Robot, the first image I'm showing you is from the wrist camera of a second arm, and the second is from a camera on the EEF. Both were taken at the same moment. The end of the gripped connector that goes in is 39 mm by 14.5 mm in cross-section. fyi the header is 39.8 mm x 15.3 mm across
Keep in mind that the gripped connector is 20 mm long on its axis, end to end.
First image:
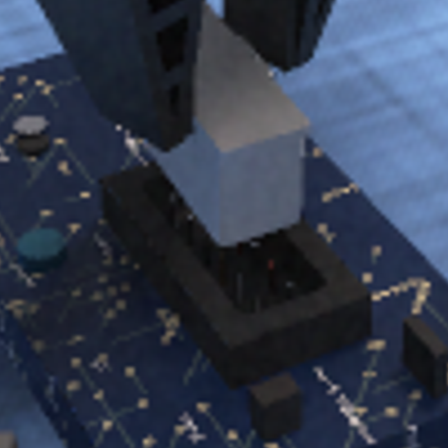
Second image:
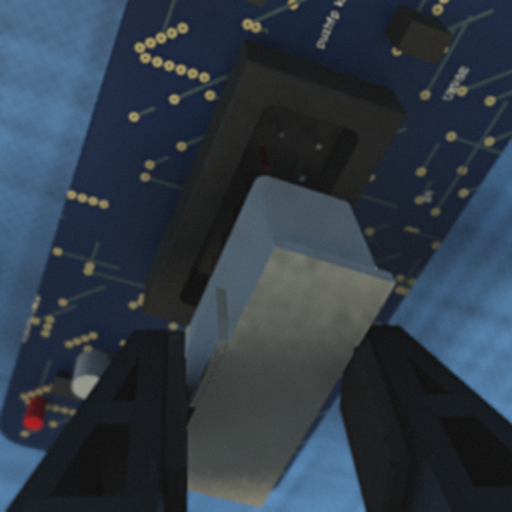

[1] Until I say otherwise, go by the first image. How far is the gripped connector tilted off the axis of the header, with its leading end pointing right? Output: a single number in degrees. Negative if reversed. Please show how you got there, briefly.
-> Leading end at (208, 164)
10 mm back along its center line: (208, 115)
If it were straight, that would be at (205, 113)
The difference has a component of 2.5 px right
At about 6.32 px/mm, that's 2.5 / 6.32 = 0.4 mm
Its tail end leans asin(0.4 / 10) = 2° that way, so its leading end points left
Answer: -2
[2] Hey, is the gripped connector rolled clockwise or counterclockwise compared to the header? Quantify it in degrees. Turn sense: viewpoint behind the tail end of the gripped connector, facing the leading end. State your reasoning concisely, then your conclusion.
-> Across its leading end, its midline runs from (166, 176) to (248, 151)
Matched to the header, that would run from (167, 176) to (247, 151)
So it's rolled about 0°
Answer: 0 degrees
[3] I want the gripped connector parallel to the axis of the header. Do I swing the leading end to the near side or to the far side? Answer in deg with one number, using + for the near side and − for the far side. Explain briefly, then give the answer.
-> Leading end at (208, 164)
10 mm back along its center line: (208, 115)
If it were straight, that would be at (205, 113)
The difference has a component of 2.1 px to the near side
At about 3.52 px/mm, that's 2.1 / 3.52 = 0.6 mm
Its tail end leans asin(0.6 / 10) = 3° that way, so its leading end points to the far side
Answer: 3
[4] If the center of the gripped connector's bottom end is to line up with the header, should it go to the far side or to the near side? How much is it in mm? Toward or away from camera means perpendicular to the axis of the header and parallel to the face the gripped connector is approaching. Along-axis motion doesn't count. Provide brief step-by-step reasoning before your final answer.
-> The first image: leading end at (208, 164), header at (229, 232)
The second image: leading end at (253, 295), header at (262, 224)
Let g be the gap along the axis, d the offset away from the first image's camera, and s the offset to the right in the first image
s ≈ -3.1 mm
In the first image it looks 11.1 mm out along the axis: 0.79 g + 0.61 d = 11.1
In the second image it looks -2.8 mm across the axis (right is positive): -0.81 d - 0.59 s = -2.8
Solving: g = 9.6 mm, d = 5.7 mm
Answer: Near side, 5.7 mm
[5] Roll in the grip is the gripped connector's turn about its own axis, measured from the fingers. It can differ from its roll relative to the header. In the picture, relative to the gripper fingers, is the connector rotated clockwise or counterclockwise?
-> It's rotated clockwise.
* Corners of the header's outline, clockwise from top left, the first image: (136, 182), (218, 156), (330, 285), (243, 317)
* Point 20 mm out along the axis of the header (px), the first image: (226, 130)
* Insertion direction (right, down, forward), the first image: [-0.03, 0.86, 0.51]
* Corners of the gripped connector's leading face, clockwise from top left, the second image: (258, 172), (353, 203), (249, 397), (166, 376)
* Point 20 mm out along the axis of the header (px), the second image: (274, 311)
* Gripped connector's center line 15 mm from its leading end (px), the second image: (263, 365)
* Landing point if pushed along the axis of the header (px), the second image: (249, 255)
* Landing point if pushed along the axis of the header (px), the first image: (210, 211)
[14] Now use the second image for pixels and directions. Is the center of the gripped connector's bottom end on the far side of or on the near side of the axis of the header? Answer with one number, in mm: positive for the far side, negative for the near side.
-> 6.0
